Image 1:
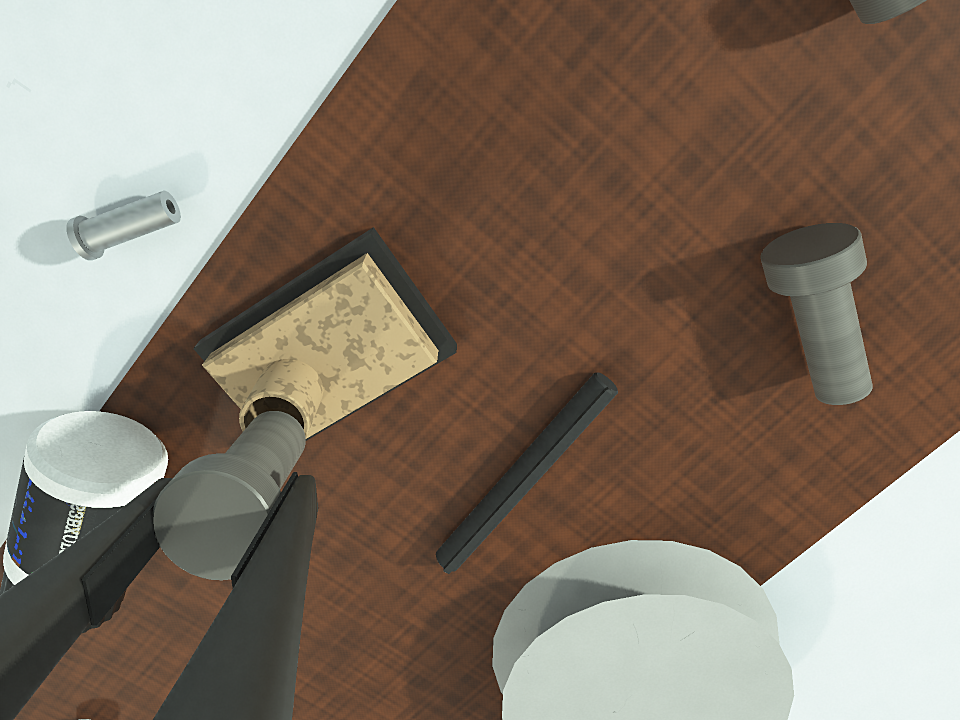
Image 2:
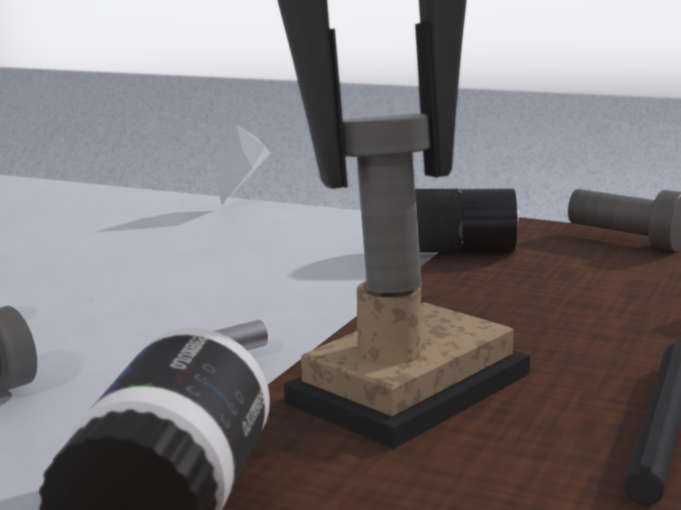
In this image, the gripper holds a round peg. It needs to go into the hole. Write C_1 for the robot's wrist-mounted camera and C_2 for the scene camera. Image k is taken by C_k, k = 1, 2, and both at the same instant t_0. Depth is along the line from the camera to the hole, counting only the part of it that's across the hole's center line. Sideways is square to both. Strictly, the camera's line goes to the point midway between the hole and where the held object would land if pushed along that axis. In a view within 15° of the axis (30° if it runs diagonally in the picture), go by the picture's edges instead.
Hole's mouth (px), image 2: [388, 286]
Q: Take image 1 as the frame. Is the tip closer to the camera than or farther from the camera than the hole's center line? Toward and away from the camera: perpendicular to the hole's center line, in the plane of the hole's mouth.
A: Farther
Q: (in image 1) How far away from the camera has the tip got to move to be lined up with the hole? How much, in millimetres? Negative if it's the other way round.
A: -3.0
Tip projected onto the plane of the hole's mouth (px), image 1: [277, 435]
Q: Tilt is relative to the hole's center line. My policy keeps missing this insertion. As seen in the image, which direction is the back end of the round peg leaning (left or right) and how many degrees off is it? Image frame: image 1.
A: Left, 5 degrees
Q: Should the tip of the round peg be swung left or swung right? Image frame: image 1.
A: It should be swung left.
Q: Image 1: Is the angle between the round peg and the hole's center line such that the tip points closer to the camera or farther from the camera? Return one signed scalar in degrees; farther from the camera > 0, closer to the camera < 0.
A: 7
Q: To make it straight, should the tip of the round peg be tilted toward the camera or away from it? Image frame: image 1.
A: The tip should be tilted 7° toward the camera.
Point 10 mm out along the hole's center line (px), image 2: [388, 252]
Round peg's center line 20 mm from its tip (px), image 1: [252, 472]
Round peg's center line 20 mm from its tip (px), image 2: [388, 213]
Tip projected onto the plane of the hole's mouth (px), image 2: [394, 291]
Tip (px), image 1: [276, 438]
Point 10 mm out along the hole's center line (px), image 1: [263, 443]
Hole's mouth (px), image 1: [274, 423]
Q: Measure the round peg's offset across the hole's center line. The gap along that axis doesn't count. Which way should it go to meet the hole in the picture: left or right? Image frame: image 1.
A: Left
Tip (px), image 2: [394, 286]
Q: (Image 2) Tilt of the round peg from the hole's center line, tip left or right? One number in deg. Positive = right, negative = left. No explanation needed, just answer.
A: 4
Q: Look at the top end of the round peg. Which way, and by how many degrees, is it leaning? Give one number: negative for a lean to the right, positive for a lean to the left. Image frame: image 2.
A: +4°
